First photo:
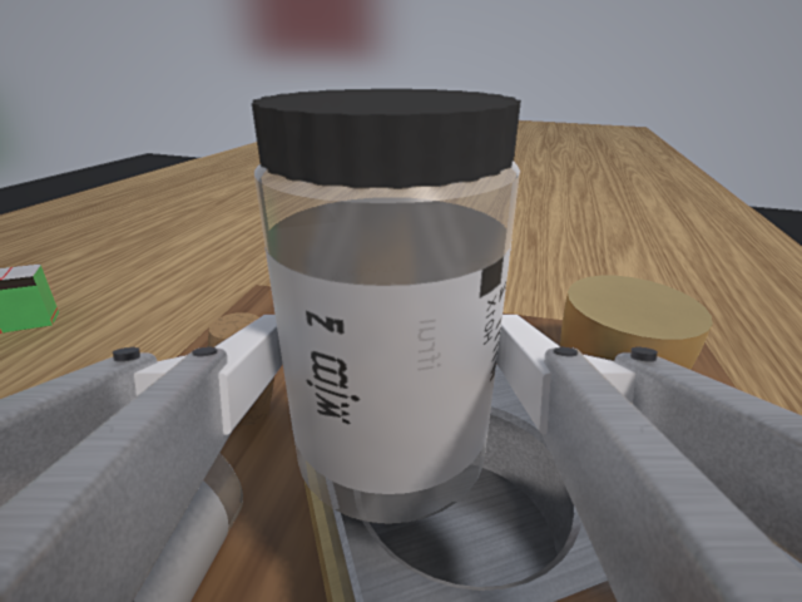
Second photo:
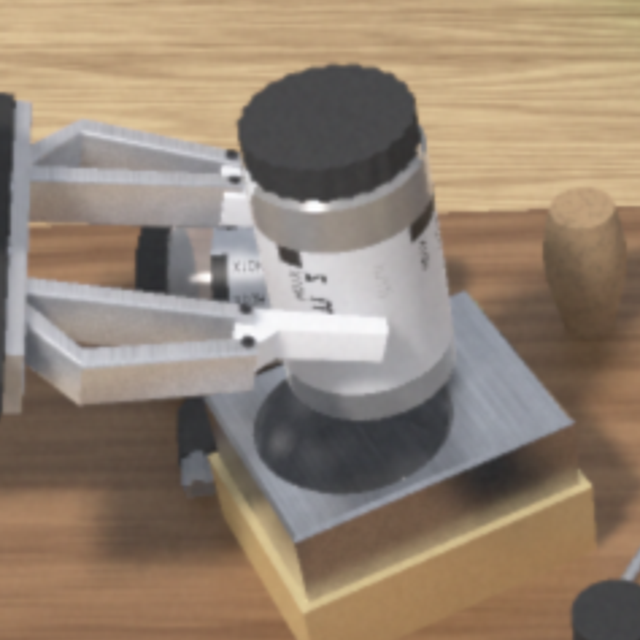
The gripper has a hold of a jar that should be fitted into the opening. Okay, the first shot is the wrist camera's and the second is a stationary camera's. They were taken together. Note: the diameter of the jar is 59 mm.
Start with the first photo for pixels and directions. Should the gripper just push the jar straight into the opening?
Not yet. Move the jar 24 mm right and 7 mm toward the camera. Then guide it straight in.

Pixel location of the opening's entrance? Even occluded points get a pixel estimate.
(465, 475)

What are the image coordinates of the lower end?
(391, 444)

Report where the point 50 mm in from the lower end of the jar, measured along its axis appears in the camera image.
(389, 308)

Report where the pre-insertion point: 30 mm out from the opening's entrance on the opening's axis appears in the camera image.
(474, 399)

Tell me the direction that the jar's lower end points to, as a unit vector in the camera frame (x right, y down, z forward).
[0.00, 0.88, 0.48]

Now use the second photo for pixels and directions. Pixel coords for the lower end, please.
(372, 365)

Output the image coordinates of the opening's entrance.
(353, 421)

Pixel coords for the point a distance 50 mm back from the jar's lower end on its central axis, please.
(350, 249)

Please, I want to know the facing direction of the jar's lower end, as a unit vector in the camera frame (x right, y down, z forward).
[0.11, 0.67, 0.73]

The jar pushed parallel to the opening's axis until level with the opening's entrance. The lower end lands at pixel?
(373, 371)

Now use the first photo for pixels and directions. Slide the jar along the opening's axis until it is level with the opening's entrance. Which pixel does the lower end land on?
(391, 451)
